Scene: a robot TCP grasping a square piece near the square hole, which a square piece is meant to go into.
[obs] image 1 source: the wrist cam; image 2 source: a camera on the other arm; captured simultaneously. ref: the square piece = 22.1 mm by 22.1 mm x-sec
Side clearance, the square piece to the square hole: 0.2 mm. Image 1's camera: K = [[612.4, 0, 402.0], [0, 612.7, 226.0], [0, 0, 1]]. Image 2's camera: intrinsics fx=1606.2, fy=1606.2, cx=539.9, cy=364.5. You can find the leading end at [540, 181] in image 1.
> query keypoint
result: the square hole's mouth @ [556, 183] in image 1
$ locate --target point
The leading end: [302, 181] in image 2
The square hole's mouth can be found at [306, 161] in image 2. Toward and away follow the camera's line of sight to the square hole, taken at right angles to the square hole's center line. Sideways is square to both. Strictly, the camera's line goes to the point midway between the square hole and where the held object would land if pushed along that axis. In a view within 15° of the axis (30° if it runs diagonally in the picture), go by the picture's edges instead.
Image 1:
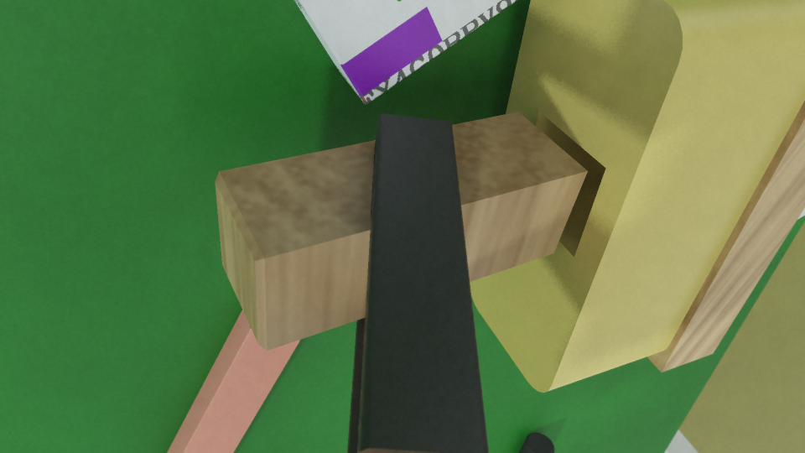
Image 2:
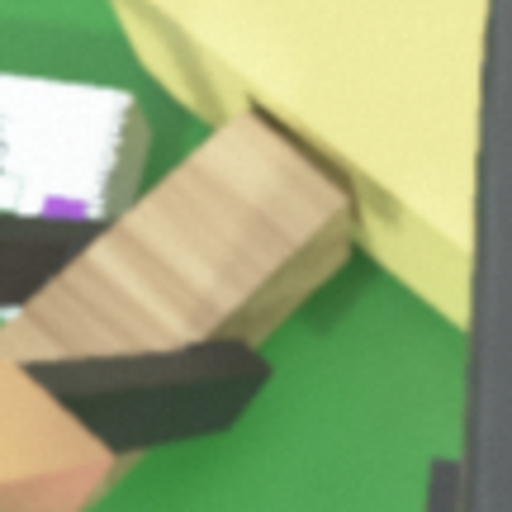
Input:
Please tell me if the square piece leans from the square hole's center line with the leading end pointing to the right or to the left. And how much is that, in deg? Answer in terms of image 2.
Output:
right, 3°

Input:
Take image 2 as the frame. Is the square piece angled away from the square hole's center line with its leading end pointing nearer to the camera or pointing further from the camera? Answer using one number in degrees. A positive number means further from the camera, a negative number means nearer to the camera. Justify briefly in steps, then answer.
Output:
If it were straight, the square piece would be seen about 78° from end-on
It's seen about 73° from end-on
Its rear end leans 78 - 73 = 5° nearer to the camera, so its leading end points further from the camera
Final answer: +5

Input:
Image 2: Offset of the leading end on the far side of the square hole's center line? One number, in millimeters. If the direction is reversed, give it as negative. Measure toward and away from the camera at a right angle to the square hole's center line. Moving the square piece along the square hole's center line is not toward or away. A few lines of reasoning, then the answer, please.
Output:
Image 2: leading end at [302, 181], square hole at [306, 161]
Image 1: leading end at [540, 181], square hole at [556, 183]
Let g be the gap along the axis, d the offset away from image 2's camera, and s the offset to the right in image 2
s ≈ 1.7 mm
In image 2 it looks 2.7 mm out along the axis: 0.97 g + 0.22 d = 2.7
In image 1 it looks -1.2 mm across the axis (down is positive): -0.9 d + 0.45 s = -1.2
Solving: g = 2.3 mm, d = 2.2 mm
Final answer: +2.2

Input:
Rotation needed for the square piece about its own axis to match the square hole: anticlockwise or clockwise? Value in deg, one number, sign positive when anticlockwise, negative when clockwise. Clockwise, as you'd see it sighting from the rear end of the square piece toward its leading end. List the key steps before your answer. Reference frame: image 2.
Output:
Across its leading end, its midline runs from [257, 142] to [348, 220]
Matched to the square hole, that would run from [258, 144] to [348, 218]
So it's rolled about 4° clockwise
Final answer: +4

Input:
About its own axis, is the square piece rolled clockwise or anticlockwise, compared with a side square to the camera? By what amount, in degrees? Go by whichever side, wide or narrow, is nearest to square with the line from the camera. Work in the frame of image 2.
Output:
anticlockwise, 20°

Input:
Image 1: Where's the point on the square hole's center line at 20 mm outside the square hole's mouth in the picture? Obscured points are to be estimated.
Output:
[475, 200]

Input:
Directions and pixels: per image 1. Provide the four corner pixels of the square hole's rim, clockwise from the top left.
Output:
[539, 111], [605, 168], [574, 257], [517, 196]

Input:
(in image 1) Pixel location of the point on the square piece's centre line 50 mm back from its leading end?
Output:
[326, 239]

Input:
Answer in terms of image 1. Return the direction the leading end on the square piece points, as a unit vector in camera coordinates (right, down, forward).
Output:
[0.87, -0.24, 0.44]

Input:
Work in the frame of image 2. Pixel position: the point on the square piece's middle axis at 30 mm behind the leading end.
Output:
[167, 307]

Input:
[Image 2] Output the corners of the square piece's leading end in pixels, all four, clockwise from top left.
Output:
[254, 112], [348, 193], [348, 245], [260, 169]

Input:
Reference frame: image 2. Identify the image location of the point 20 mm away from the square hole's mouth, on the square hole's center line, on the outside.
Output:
[219, 250]

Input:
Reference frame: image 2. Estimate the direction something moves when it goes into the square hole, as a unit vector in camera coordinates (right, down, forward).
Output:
[0.64, -0.73, 0.23]

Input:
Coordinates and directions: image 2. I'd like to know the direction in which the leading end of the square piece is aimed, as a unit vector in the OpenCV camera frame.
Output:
[0.65, -0.69, 0.32]

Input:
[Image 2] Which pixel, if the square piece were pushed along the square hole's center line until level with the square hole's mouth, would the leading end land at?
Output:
[312, 171]

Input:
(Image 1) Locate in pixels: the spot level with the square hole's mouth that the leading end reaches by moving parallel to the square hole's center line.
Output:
[548, 180]
